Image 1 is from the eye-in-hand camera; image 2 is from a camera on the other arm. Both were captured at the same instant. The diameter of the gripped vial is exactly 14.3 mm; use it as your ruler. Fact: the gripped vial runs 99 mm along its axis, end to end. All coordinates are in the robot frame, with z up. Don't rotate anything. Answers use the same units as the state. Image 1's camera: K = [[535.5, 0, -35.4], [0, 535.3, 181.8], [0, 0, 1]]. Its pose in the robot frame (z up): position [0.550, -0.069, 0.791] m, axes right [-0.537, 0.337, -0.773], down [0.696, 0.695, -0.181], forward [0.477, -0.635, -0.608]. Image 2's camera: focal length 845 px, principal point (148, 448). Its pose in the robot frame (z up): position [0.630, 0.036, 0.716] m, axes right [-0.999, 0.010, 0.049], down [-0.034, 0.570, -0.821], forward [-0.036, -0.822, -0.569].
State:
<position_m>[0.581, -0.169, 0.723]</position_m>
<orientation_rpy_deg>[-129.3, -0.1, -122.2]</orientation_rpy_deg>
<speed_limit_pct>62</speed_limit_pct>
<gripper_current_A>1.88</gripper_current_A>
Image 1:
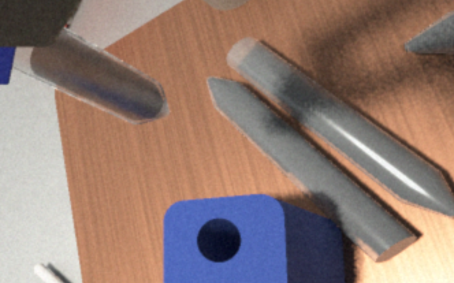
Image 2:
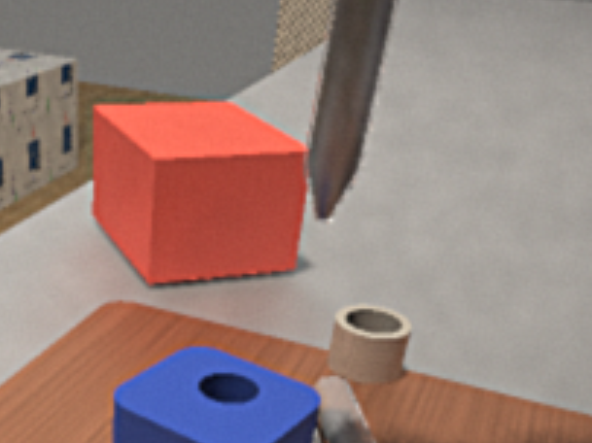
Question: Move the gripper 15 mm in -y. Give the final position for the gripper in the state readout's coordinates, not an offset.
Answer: [0.581, -0.184, 0.723]
